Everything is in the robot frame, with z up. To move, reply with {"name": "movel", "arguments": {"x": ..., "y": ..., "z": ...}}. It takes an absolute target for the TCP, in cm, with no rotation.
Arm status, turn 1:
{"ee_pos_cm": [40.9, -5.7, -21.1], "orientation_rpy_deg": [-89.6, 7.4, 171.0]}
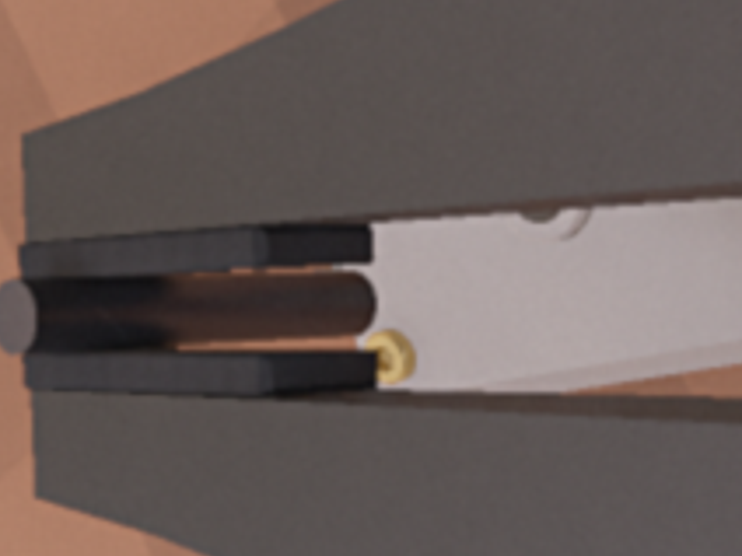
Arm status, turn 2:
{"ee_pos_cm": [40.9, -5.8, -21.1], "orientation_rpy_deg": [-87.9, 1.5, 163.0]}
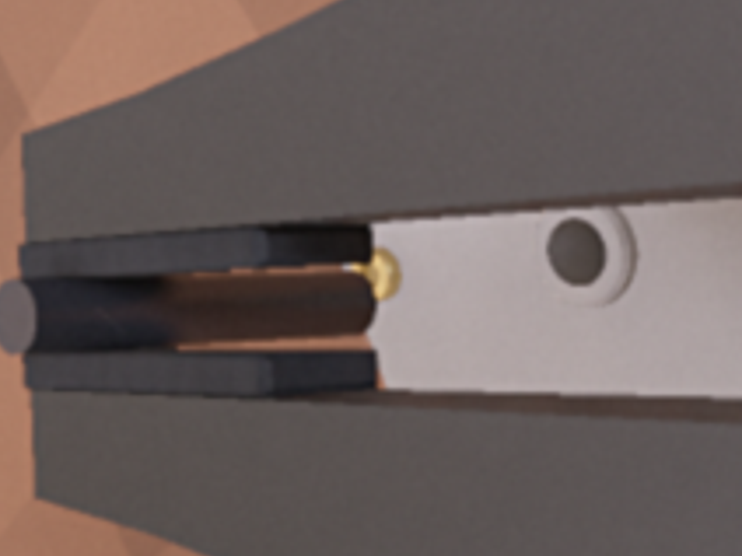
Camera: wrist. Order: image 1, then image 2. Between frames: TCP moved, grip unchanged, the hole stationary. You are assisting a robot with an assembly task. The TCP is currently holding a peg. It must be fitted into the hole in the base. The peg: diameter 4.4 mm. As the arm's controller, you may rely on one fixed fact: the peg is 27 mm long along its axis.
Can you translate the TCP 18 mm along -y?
{"name": "movel", "arguments": {"x": 40.9, "y": -7.6, "z": -21.1}}

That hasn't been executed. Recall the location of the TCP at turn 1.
[40.9, -5.7, -21.1]

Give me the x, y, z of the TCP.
[40.9, -5.8, -21.1]

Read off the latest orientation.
[-87.9, 1.5, 163.0]
